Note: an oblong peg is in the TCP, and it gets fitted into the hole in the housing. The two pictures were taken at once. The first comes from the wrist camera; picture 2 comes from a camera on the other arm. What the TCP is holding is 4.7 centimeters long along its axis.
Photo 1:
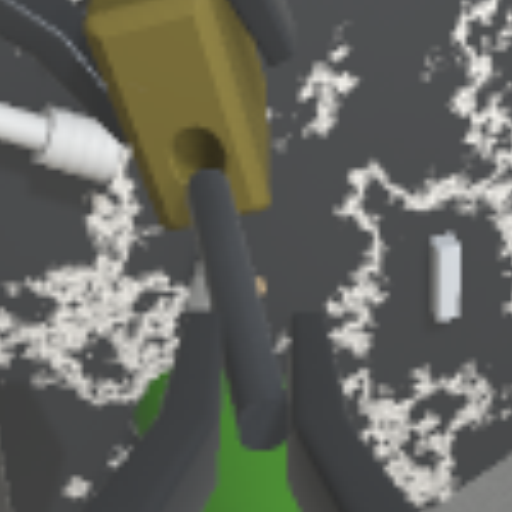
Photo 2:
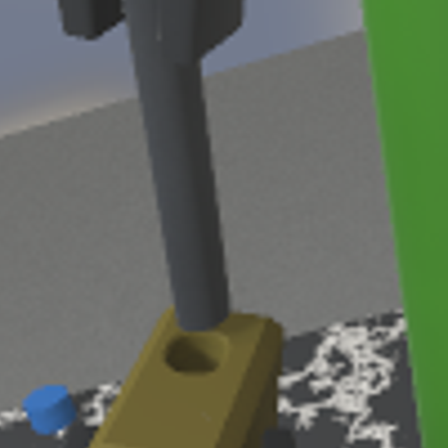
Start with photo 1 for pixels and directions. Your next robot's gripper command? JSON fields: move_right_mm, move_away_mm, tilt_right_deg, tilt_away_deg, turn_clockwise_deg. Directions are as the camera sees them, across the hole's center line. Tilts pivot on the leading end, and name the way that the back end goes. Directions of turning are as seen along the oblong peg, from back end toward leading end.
{"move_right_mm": -1.6, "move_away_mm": -4.1, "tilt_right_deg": -9, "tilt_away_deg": 2, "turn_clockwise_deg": -16}
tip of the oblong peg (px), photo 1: (208, 193)
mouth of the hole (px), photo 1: (197, 158)
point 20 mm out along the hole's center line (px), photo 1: (193, 244)
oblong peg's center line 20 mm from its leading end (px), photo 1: (228, 278)
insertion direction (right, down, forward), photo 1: [-0.01, -0.70, 0.71]
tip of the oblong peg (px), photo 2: (204, 316)
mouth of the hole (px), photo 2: (196, 350)
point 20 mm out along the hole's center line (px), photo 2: (197, 202)
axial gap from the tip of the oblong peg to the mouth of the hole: 2.3 mm
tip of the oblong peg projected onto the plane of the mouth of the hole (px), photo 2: (204, 331)
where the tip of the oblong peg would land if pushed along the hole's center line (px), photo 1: (208, 183)

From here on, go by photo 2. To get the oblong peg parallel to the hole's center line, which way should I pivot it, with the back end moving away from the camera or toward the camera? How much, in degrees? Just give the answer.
toward, 4°
